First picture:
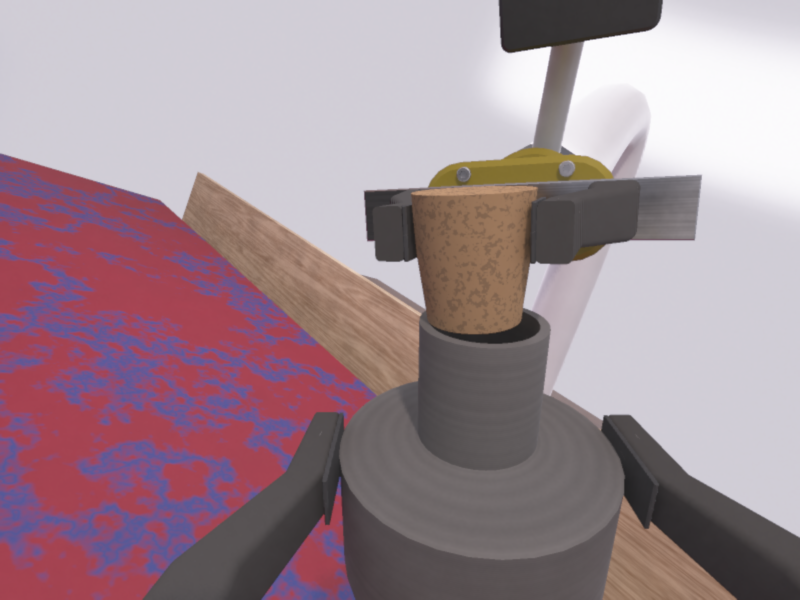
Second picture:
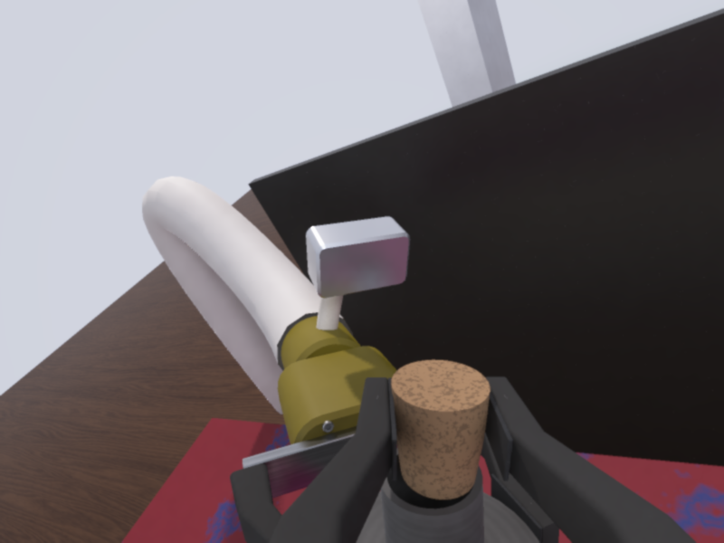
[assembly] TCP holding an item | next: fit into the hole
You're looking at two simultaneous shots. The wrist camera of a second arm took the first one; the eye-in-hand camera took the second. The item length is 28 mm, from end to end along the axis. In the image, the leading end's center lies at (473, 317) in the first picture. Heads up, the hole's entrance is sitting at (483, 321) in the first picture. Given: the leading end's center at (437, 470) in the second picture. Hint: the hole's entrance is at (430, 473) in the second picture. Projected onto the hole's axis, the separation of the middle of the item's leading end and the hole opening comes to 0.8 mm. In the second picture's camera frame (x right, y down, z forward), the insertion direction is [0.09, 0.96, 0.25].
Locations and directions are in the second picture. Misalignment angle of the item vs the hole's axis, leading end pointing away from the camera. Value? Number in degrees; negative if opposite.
0

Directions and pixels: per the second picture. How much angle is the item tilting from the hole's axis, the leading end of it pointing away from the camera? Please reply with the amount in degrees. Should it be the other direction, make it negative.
0
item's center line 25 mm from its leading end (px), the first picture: (472, 206)
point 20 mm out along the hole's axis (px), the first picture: (489, 234)
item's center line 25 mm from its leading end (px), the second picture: (439, 393)
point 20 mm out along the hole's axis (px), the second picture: (426, 412)
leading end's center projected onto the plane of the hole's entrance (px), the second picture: (437, 472)
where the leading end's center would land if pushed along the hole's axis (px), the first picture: (473, 320)

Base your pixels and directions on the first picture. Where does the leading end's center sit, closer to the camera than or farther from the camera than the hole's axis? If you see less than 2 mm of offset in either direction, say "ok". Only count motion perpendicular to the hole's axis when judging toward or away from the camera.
ok
